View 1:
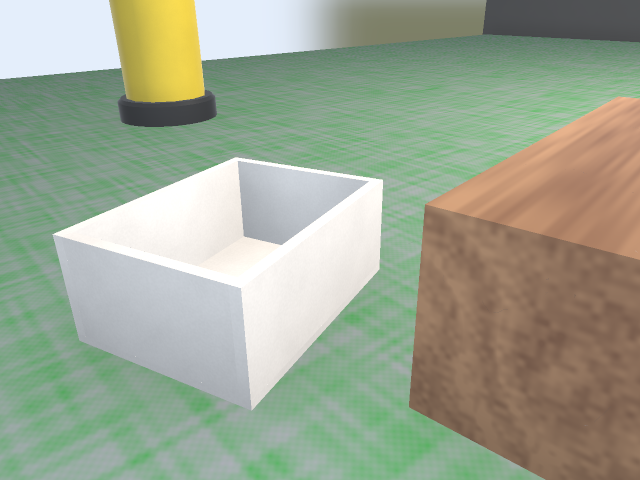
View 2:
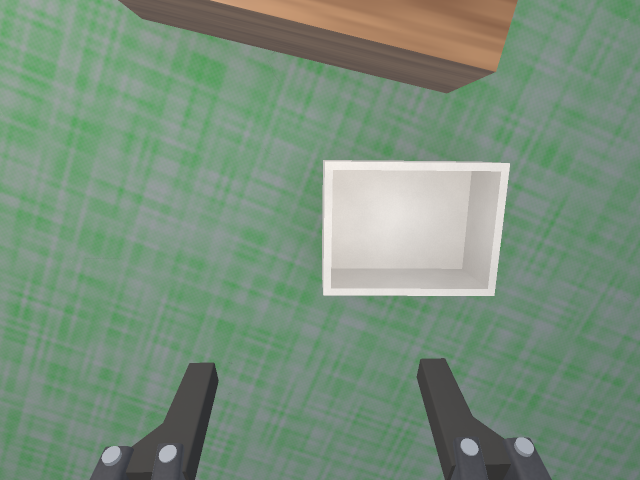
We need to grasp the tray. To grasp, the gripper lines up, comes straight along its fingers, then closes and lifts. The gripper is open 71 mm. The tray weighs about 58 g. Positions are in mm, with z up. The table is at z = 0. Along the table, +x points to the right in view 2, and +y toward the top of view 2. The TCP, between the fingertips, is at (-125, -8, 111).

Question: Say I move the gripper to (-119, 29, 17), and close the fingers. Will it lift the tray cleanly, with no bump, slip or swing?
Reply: Yes

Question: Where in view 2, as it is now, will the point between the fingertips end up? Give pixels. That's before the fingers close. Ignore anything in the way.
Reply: (326, 221)

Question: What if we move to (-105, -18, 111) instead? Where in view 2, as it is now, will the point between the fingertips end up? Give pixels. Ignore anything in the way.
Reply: (372, 396)

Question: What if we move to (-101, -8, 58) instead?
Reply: (365, 310)

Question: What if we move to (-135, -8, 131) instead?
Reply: (286, 408)

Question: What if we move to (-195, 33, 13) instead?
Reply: (194, 214)

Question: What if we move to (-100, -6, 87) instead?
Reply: (379, 333)

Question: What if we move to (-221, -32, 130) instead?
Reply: (14, 477)
